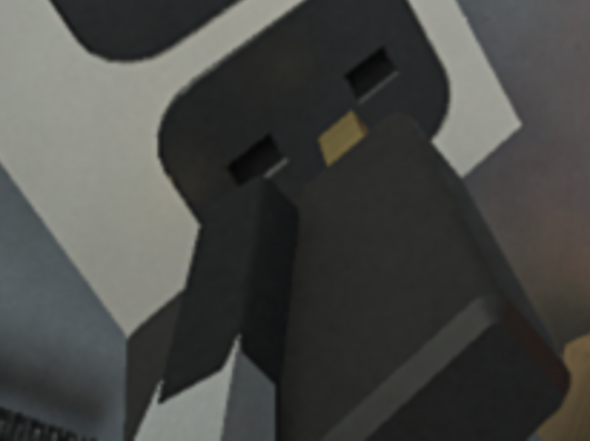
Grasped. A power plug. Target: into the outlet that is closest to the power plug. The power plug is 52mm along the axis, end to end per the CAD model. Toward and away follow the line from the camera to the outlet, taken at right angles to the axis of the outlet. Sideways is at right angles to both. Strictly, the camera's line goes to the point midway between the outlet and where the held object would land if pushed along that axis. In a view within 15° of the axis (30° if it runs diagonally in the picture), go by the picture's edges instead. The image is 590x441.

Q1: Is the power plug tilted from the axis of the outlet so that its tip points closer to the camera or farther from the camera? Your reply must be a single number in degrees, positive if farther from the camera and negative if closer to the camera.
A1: -1

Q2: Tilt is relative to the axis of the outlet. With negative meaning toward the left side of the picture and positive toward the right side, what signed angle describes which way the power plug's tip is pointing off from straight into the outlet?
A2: +11°

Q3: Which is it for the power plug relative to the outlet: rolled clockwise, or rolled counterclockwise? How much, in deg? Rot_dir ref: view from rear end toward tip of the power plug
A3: 9 degrees counterclockwise

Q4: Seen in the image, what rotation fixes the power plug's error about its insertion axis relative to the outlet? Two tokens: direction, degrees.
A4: clockwise 9
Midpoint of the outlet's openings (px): (316, 117)
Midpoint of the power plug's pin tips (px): (283, 180)
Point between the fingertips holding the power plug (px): (312, 273)
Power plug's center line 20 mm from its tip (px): (306, 275)
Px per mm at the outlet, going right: 6.6
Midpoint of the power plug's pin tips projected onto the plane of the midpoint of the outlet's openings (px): (270, 160)
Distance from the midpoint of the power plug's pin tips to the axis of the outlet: 9.2 mm
